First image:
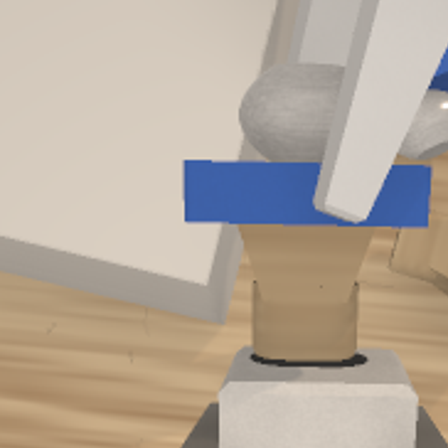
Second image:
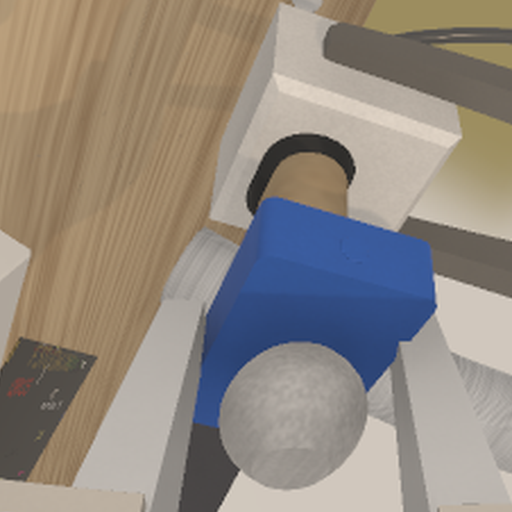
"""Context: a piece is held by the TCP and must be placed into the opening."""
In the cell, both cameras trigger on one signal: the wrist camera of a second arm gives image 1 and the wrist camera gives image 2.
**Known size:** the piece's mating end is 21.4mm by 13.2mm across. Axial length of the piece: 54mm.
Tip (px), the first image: (304, 353)
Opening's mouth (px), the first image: (309, 357)
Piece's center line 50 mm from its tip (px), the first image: (309, 89)
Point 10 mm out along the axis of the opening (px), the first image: (309, 309)
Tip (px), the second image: (301, 194)
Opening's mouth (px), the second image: (299, 185)
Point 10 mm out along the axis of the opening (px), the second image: (297, 226)
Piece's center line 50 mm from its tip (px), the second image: (291, 445)
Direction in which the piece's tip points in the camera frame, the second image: [0.01, -0.72, 0.70]
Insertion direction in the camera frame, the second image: [0.01, -0.72, 0.70]
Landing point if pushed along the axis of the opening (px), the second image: (301, 190)
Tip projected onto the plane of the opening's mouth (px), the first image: (304, 358)
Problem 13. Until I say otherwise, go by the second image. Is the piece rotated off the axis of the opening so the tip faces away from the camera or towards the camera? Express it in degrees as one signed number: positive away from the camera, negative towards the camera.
0
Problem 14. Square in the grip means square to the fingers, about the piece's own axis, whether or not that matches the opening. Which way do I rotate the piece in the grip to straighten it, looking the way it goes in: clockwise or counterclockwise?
counterclockwise
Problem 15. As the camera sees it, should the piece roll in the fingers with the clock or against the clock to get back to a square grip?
against the clock
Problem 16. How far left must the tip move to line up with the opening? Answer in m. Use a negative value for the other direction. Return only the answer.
0.0004
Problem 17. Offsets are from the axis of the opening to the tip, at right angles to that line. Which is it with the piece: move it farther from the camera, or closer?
Move it closer to the camera, 1.1 mm.
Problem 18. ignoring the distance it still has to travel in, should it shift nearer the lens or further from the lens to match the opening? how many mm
nearer the lens, 1.1 mm
